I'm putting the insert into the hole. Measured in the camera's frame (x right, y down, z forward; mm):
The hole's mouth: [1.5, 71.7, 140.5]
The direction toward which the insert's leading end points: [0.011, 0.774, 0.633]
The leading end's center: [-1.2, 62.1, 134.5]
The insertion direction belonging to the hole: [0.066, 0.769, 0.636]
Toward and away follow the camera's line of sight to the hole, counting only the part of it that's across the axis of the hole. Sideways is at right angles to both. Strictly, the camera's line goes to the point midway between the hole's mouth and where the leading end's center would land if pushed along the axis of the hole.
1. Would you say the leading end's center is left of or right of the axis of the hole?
left
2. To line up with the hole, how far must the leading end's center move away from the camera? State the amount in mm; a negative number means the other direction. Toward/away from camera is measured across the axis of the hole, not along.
-2
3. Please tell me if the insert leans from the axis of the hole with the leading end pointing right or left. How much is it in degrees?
left, 3.2°
